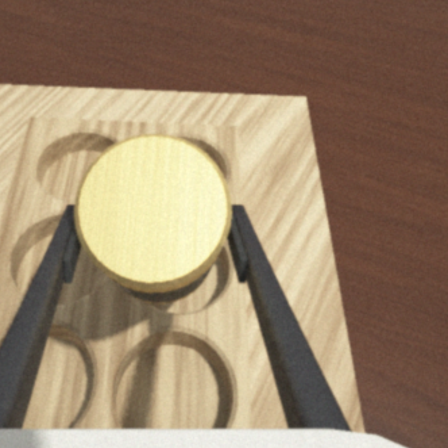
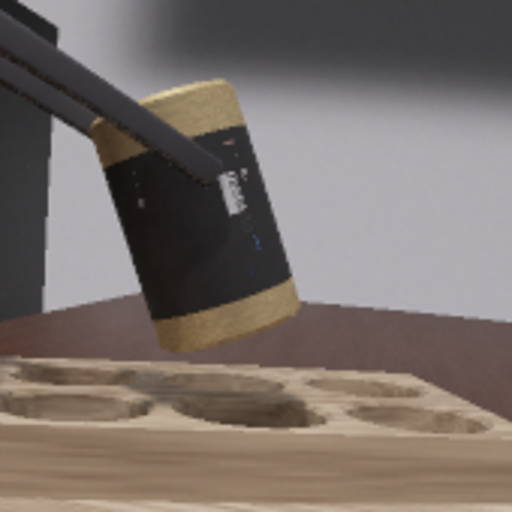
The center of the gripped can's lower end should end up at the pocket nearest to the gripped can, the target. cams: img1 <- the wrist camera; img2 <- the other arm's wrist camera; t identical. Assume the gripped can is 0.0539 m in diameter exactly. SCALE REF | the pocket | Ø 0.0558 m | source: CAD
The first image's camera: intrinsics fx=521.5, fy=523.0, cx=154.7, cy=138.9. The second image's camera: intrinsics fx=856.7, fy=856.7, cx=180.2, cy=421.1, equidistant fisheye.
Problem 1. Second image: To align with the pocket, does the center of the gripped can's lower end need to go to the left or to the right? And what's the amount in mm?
9.4 mm right
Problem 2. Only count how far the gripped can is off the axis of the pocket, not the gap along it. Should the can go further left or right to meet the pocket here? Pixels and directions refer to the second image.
right
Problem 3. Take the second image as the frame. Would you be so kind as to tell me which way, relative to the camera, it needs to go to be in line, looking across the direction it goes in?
Toward the camera
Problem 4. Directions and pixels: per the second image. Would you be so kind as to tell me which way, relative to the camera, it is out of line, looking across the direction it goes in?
Away from the camera
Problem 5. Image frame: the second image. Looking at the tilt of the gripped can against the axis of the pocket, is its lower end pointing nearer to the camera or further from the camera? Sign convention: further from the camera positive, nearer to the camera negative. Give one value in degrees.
4
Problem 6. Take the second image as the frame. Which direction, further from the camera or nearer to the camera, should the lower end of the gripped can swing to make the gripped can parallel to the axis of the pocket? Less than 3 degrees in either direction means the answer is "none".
Nearer
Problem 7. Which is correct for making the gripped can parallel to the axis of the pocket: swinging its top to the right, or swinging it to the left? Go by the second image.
Right
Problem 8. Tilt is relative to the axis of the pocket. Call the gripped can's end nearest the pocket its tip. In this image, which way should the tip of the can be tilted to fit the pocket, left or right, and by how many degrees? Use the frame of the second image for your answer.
Left, 21 degrees
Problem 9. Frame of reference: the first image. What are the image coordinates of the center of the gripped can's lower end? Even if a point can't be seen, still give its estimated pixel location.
(159, 247)
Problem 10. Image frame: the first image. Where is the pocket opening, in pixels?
(178, 261)
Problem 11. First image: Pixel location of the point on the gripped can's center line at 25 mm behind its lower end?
(158, 238)
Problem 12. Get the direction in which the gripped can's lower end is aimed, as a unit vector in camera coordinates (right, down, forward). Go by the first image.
[0.04, 0.35, 0.94]
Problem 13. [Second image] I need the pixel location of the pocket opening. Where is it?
(251, 409)
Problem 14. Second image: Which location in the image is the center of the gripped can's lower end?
(231, 330)
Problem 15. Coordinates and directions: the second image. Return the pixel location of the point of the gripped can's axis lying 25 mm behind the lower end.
(211, 265)
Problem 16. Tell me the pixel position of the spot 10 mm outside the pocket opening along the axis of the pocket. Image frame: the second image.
(253, 382)
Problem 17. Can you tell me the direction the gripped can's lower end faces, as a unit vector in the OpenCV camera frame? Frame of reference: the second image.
[0.30, 0.92, 0.24]
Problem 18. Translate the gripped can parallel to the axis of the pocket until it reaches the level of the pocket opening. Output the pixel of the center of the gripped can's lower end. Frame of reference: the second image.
(226, 403)
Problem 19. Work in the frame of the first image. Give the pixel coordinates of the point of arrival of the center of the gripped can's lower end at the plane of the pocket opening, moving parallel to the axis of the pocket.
(160, 273)
